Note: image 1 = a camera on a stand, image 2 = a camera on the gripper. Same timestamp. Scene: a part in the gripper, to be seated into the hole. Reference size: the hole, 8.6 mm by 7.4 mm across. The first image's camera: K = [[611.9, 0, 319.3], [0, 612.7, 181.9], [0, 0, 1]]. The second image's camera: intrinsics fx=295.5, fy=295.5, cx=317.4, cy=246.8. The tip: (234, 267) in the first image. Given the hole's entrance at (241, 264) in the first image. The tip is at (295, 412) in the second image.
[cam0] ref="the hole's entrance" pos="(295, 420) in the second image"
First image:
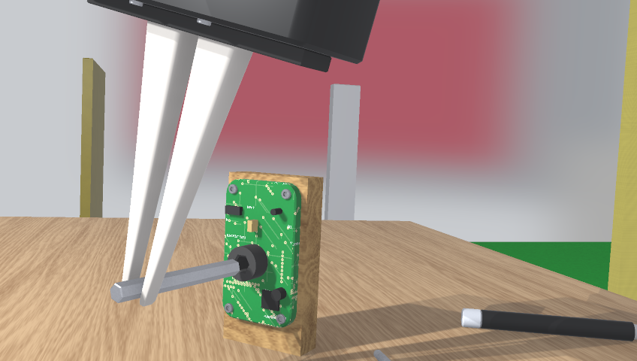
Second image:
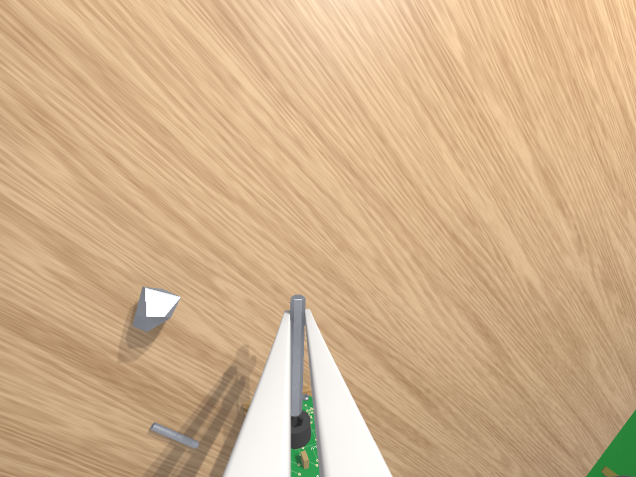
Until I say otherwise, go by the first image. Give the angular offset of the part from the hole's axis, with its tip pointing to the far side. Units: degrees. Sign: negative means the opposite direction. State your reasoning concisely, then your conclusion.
Tip at (234, 267)
50 mm back along its center line: (159, 283)
If it were straight, that would be at (165, 285)
The difference has a component of 5.3 px to the far side
At about 1.69 px/mm, that's 5.3 / 1.69 = 3.1 mm
Its back end leans asin(3.1 / 50) = 4° that way, so its tip points to the near side
=> -4
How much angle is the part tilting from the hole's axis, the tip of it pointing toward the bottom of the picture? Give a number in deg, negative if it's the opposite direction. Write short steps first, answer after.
Tip at (234, 267)
50 mm back along its center line: (159, 283)
If it were straight, that would be at (165, 285)
The difference has a component of 3.2 px toward the top of the picture
At about 2.29 px/mm, that's 3.2 / 2.29 = 1.4 mm
Its back end leans asin(1.4 / 50) = 2° that way, so its tip points toward the bottom of the picture
=> 2
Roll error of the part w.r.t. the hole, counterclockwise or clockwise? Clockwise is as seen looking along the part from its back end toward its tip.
Clockwise
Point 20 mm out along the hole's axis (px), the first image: (217, 270)
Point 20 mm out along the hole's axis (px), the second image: (293, 392)
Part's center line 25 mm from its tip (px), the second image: (296, 375)
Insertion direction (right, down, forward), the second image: [0.03, 0.97, 0.24]
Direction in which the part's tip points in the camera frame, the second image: [-0.04, 0.98, 0.22]
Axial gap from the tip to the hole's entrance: 5.5 mm
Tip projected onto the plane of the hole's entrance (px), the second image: (295, 419)
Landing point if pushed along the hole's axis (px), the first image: (240, 265)
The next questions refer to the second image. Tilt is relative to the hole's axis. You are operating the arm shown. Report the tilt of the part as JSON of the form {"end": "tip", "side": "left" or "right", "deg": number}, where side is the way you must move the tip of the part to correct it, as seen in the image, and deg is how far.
{"end": "tip", "side": "right", "deg": 4}
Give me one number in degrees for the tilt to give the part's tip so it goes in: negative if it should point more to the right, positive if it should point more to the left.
-4°
